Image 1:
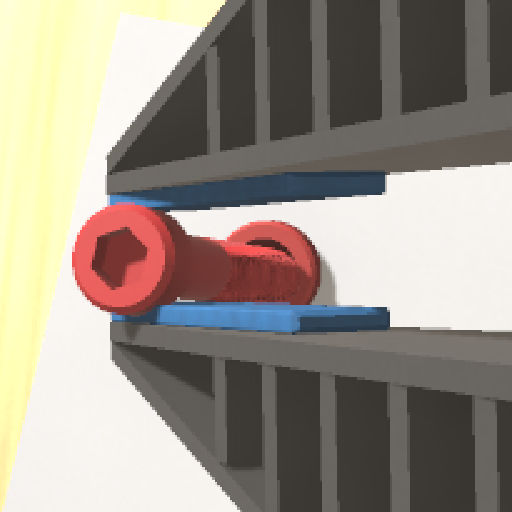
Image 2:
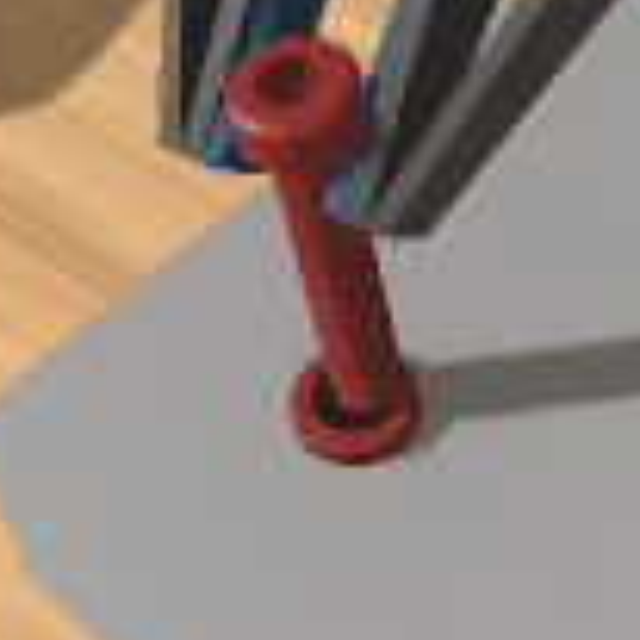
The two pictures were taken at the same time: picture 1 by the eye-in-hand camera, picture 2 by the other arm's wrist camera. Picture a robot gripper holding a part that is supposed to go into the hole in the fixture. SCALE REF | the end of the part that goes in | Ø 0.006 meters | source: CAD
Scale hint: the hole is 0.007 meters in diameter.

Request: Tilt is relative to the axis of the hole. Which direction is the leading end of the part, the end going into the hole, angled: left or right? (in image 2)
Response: right

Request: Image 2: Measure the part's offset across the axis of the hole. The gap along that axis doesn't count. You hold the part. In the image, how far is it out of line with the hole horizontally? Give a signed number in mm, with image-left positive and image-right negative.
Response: -1 mm

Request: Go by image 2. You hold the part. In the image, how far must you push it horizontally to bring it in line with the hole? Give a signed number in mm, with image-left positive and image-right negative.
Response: +1 mm

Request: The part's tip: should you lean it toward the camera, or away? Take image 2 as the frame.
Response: away

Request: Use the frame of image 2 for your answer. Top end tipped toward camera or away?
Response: away

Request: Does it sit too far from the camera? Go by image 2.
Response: Yes.

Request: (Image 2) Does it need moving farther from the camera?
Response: No.
